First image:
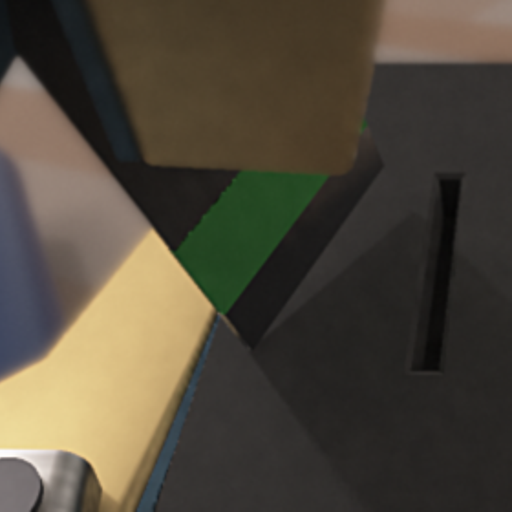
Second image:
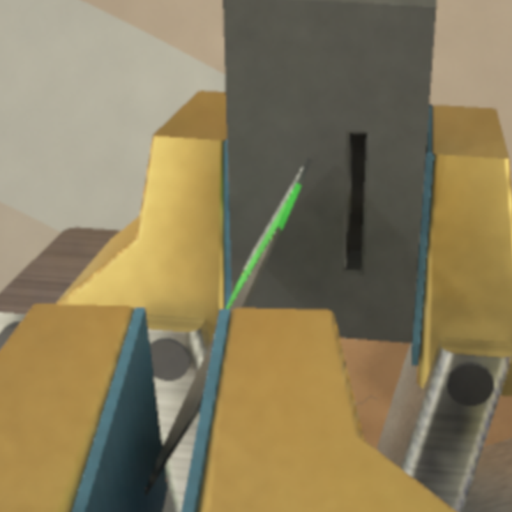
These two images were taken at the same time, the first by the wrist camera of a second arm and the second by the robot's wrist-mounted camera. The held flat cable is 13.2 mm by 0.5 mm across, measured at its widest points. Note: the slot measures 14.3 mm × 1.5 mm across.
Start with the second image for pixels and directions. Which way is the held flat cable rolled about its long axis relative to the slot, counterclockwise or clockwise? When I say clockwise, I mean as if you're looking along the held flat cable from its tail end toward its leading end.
clockwise
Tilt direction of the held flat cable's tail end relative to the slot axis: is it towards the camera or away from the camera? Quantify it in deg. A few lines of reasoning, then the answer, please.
If it were straight, the held flat cable would be seen about 30° from end-on
It's seen about 40° from end-on
Its tail end leans 40 - 30 = 10° away from the camera, so its leading end points towards the camera
Answer: 10° away
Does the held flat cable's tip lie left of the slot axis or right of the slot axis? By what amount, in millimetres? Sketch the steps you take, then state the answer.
Leading end at (280, 209), slot at (355, 205)
Gap along the axis ≈ 1.3 mm
Pushed straight in, it lands at (282, 202)
Its miss has a component of 71.1 px left
Scale that way ≈ 10.84 px/mm
Offset = 71.1 / 10.84 = 6.6 mm
Answer: 6.6 mm left
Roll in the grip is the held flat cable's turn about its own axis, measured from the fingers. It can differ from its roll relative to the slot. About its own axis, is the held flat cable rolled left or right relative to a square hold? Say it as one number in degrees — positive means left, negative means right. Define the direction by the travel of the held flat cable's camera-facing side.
-25
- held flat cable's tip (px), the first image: (319, 250)
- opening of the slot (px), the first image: (438, 262)
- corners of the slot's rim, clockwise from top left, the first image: (438, 176), (461, 176), (438, 369), (409, 369)
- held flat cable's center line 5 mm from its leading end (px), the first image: (291, 201)
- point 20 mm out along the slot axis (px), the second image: (332, 335)
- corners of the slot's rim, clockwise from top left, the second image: (349, 134), (366, 135), (361, 272), (344, 271)
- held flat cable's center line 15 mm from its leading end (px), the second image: (229, 321)
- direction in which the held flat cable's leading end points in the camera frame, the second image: [0.20, -0.54, 0.82]
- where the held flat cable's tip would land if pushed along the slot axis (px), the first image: (323, 265)
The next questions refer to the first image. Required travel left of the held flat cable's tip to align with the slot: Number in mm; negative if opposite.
-6.5
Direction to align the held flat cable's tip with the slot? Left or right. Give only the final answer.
right
